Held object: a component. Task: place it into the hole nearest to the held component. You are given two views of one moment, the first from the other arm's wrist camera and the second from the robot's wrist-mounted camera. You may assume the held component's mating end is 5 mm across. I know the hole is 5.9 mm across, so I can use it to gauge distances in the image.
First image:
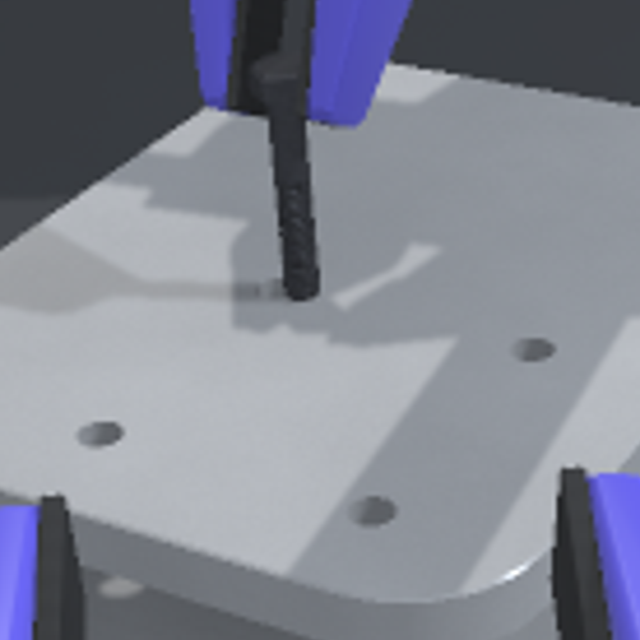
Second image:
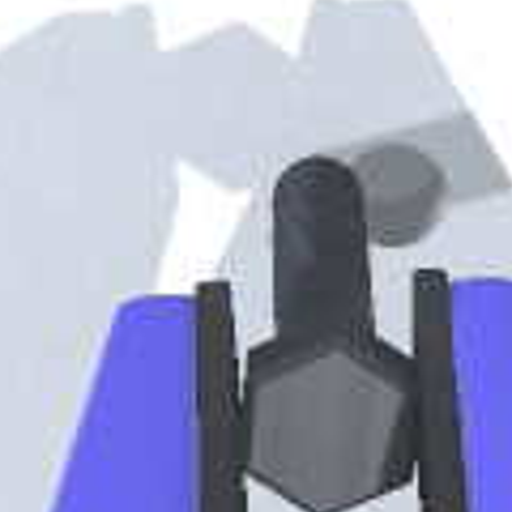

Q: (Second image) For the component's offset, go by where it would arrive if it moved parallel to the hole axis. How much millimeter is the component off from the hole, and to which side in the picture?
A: 4.1 mm to the left

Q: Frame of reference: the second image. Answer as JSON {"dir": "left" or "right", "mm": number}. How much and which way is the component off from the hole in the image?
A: {"dir": "left", "mm": 4.1}
